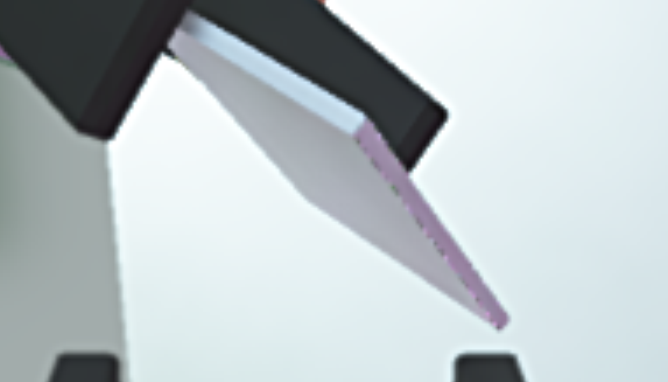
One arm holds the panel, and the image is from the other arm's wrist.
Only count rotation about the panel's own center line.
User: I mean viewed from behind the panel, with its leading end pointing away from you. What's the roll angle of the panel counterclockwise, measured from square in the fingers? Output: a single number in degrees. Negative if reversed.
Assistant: 19
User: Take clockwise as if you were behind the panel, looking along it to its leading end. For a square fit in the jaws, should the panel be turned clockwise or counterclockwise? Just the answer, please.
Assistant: Clockwise
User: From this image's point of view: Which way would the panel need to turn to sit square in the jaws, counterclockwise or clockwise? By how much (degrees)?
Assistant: Counterclockwise, 19°
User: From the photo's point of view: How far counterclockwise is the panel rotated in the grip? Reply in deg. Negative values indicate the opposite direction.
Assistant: -19
